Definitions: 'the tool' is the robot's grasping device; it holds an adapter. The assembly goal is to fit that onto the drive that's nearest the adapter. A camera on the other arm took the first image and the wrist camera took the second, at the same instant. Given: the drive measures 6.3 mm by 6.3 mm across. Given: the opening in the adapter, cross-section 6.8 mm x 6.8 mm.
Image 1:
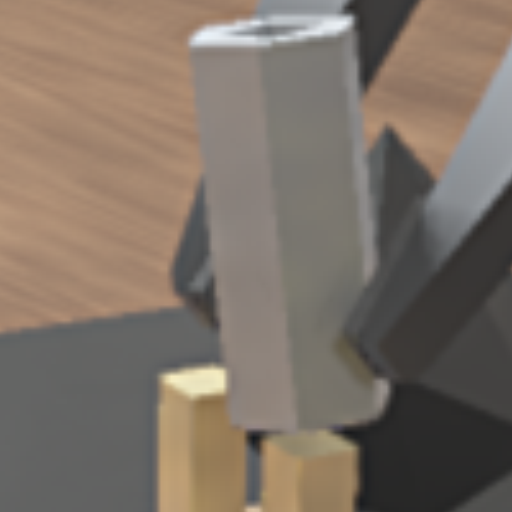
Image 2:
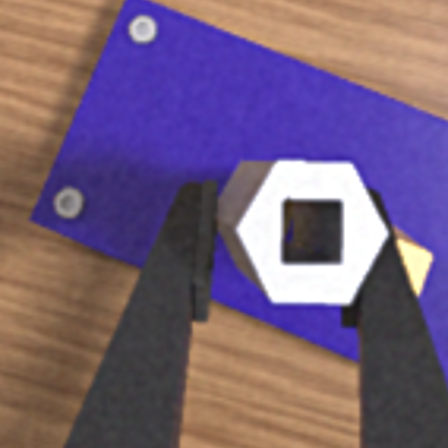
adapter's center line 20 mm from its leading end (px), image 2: (291, 223)
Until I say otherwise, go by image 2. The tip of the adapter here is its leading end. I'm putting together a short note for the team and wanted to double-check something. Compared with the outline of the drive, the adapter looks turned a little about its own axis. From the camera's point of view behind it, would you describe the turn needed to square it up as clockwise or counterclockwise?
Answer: Clockwise
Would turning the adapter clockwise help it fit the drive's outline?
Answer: Yes.
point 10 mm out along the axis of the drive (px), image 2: (267, 217)
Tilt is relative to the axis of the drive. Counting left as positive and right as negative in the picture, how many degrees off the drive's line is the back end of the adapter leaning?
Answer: -9°
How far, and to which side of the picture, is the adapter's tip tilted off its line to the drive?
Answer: 9° to the left
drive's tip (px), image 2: (268, 212)
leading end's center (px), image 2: (268, 214)
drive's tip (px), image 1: (309, 443)
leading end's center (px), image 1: (310, 412)
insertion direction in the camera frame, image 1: [-0.04, 0.93, 0.36]
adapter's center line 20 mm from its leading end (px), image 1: (288, 195)
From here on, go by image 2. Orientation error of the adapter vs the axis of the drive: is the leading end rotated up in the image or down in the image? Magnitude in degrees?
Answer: 0°
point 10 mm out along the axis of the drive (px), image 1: (312, 338)
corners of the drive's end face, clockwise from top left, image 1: (261, 438), (320, 426), (358, 448), (298, 460)
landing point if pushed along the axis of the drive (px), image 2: (268, 212)
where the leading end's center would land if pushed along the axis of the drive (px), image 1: (309, 443)
